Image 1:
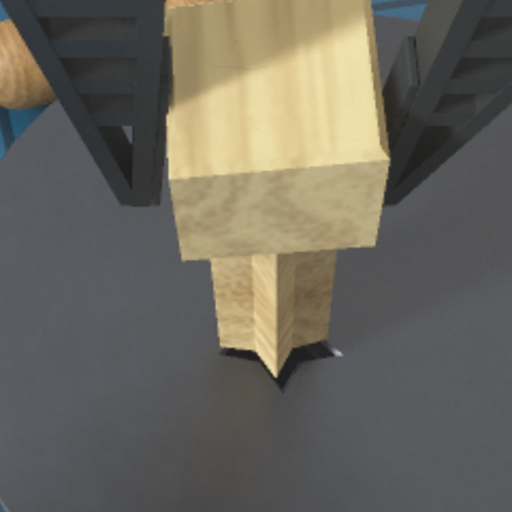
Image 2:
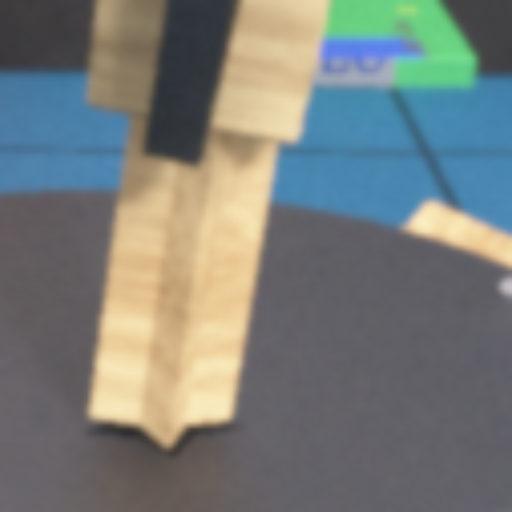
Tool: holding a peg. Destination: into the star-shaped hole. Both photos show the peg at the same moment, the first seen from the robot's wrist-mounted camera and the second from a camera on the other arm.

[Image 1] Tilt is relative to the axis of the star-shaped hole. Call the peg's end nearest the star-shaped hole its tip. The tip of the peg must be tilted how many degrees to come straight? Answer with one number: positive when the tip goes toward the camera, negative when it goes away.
+9°

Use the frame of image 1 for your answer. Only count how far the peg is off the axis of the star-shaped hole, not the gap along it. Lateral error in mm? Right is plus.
-1.5 mm

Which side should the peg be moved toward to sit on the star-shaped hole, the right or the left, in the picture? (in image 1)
right

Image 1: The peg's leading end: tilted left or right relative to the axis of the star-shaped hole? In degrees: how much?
6° right

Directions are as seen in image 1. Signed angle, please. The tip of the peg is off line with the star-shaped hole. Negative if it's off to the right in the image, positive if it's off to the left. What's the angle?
-6°
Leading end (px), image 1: [272, 327]
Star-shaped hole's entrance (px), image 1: [278, 337]
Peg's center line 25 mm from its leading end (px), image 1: [271, 254]
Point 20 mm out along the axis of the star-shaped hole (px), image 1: [297, 268]
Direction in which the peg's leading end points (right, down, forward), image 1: [0.14, 0.35, 0.93]
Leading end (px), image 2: [157, 404]
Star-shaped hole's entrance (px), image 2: [160, 419]
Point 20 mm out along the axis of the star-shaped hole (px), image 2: [165, 274]
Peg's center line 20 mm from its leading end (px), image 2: [177, 271]
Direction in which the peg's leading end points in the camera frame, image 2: [-0.10, 0.84, 0.54]
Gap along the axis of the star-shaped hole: 2.7 mm
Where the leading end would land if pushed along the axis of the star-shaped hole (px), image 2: [156, 423]
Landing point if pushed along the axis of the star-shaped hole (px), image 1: [270, 335]

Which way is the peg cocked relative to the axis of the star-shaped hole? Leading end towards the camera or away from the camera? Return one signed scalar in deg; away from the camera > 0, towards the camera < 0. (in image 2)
9

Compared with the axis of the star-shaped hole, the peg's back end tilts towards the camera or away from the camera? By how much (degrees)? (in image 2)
9° towards

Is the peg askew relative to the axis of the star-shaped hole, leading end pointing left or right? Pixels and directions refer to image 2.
Left

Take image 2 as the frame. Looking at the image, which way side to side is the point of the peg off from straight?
Left
